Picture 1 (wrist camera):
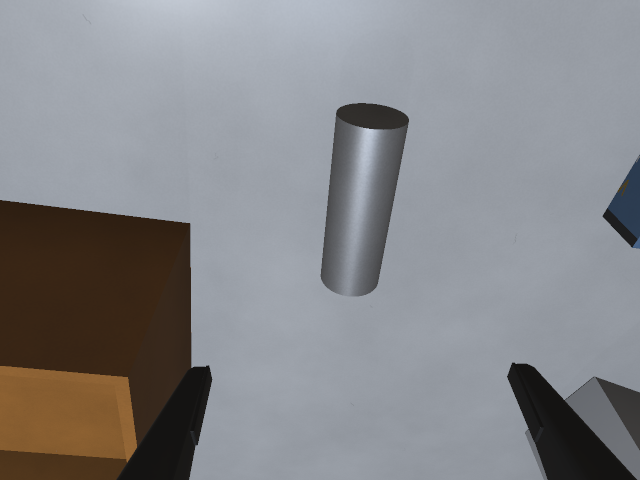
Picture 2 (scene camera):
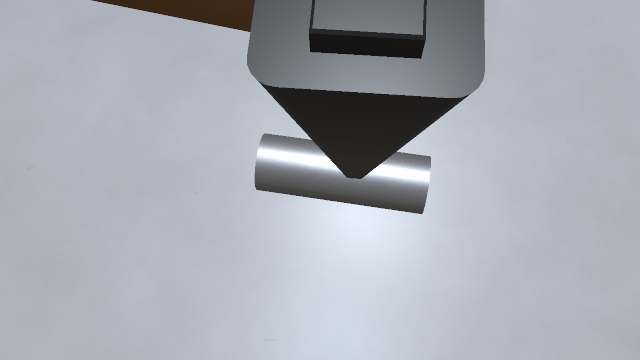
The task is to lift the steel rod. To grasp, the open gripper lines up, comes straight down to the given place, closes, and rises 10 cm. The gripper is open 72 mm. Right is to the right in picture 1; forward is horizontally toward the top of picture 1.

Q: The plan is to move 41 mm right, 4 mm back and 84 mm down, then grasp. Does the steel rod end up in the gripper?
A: No

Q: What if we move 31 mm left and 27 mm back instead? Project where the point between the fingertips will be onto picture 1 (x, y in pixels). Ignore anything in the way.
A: [241, 436]

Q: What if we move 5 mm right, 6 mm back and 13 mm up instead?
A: [387, 436]

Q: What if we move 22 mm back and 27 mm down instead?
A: [350, 348]

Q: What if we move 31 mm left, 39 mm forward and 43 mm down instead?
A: [240, 145]

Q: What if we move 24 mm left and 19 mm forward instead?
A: [253, 313]

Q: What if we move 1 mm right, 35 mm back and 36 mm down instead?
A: [348, 353]
